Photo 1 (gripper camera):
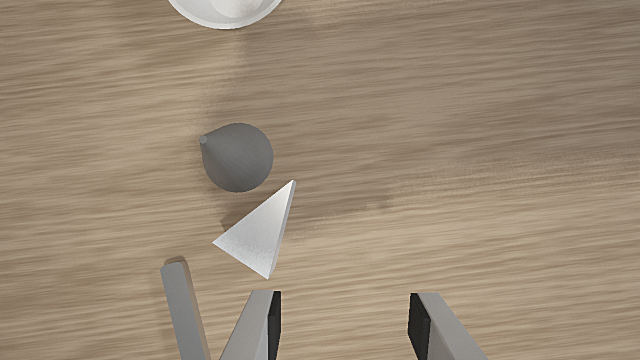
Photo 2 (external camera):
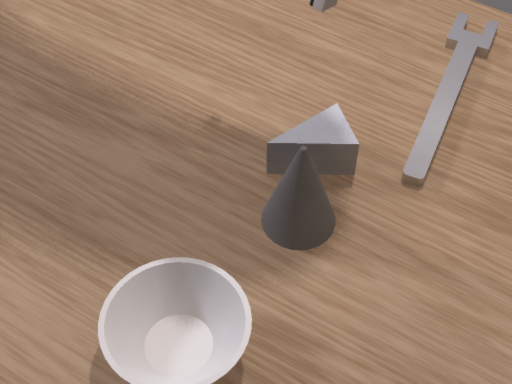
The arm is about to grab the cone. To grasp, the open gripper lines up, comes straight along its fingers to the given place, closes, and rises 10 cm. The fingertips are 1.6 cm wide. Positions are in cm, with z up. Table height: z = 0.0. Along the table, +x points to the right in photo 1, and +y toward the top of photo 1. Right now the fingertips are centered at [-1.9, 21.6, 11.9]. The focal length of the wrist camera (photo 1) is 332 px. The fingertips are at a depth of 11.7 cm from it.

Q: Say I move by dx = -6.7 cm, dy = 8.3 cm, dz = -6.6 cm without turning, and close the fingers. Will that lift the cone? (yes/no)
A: no

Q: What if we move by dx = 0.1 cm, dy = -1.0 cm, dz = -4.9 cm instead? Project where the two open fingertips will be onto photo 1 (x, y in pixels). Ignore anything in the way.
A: [293, 297] and [384, 299]

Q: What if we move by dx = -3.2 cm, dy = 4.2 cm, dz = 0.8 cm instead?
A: [183, 191] and [317, 193]

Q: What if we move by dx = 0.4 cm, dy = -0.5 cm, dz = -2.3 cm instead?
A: [296, 305] and [402, 306]
